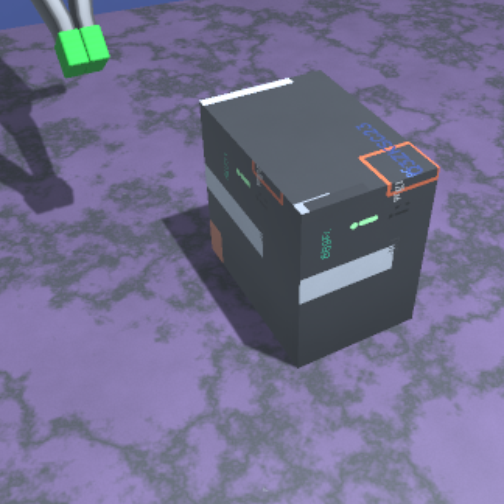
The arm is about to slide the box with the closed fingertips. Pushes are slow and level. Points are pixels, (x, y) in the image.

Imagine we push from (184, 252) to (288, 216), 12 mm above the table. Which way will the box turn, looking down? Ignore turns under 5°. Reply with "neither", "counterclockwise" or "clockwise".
clockwise
